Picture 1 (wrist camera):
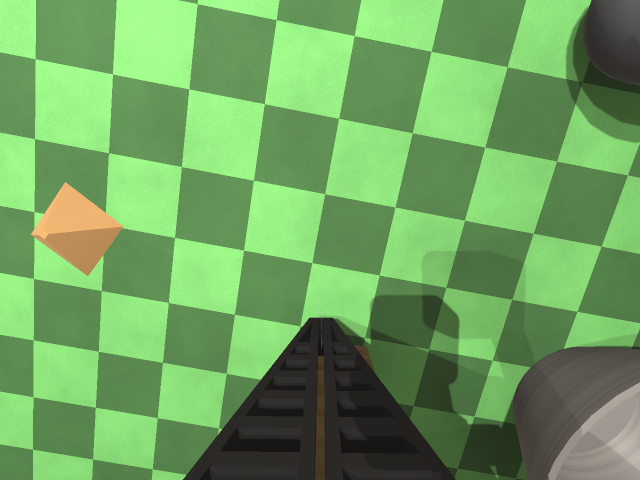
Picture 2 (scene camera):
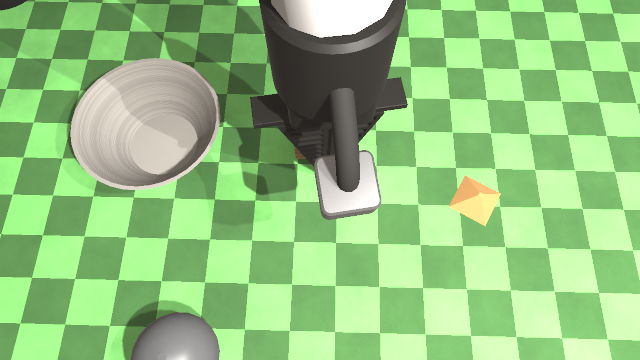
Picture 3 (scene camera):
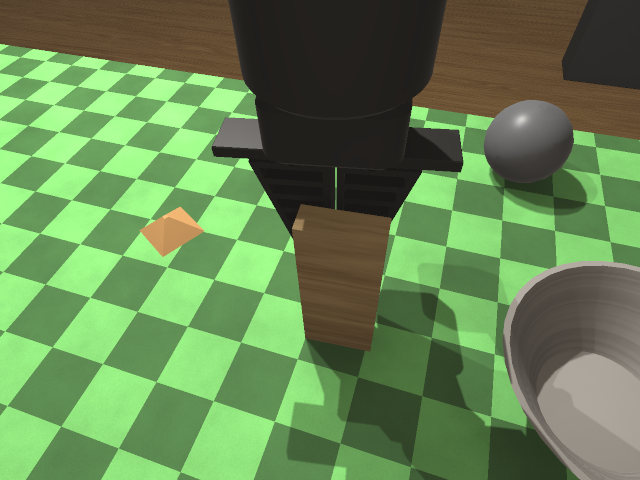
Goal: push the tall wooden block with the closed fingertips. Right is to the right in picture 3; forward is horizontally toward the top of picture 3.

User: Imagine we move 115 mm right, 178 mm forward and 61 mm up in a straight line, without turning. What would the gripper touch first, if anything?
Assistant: Nothing
